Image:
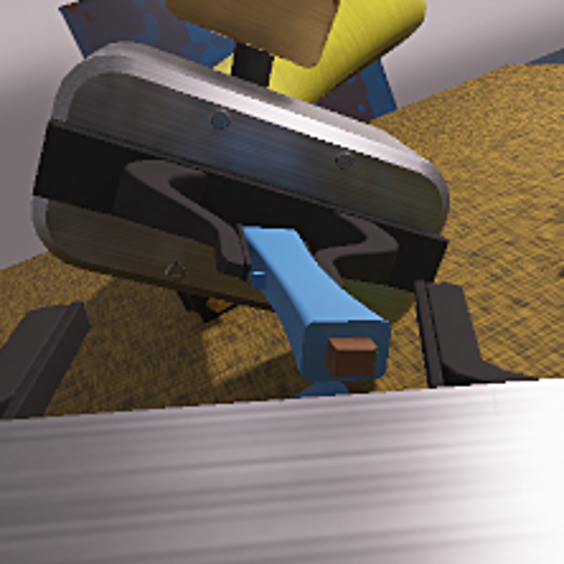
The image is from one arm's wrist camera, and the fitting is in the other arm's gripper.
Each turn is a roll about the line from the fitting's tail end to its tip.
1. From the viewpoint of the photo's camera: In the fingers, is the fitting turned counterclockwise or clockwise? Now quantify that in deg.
Counterclockwise, 12.2°

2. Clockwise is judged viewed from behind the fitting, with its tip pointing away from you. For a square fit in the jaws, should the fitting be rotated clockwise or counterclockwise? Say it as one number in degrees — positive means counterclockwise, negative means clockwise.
12.2
